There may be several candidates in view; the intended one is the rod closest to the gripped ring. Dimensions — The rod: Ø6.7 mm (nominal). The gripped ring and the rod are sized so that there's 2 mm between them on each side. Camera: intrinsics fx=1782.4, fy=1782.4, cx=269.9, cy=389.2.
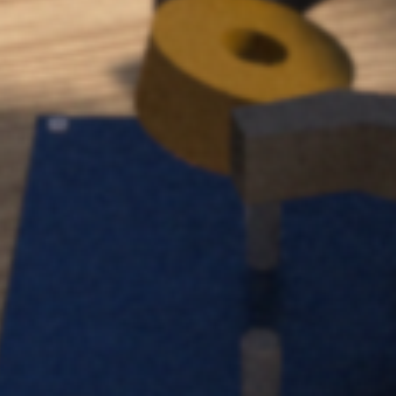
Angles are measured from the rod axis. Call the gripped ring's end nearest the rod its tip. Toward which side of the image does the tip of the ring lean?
Left

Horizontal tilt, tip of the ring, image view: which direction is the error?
Left

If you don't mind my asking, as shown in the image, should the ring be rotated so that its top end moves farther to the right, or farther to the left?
Its top end should move 14° farther to the left.

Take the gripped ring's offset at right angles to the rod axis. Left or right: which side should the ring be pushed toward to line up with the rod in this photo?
right

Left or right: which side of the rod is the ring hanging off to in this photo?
left

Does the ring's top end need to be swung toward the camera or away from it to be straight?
The top end needs to be swung toward the camera.
